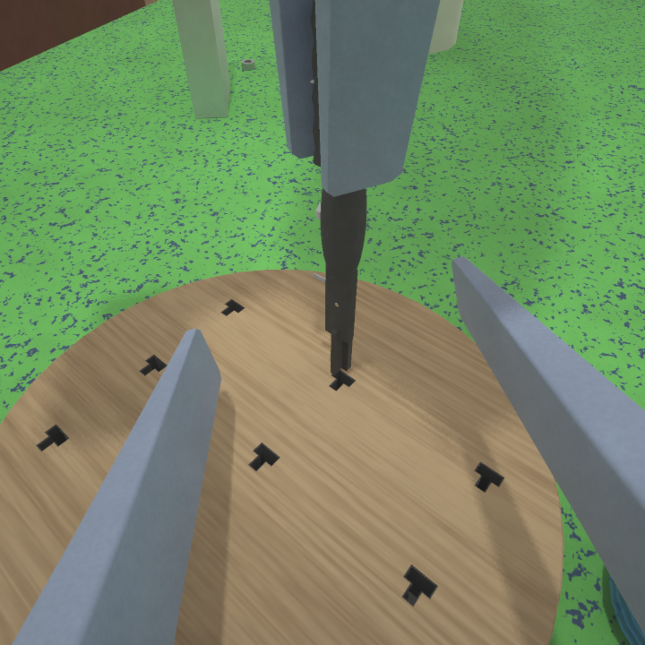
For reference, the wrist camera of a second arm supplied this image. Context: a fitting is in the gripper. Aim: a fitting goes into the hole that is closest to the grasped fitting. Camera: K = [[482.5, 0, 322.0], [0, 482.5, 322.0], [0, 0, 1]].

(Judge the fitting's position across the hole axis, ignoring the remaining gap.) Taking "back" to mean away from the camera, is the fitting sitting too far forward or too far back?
too far back

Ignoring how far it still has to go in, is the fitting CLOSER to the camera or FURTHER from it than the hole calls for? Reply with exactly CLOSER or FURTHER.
FURTHER

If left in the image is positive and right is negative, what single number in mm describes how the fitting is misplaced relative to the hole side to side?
+0.7 mm

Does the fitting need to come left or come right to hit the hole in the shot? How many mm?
Right, 0.7 mm
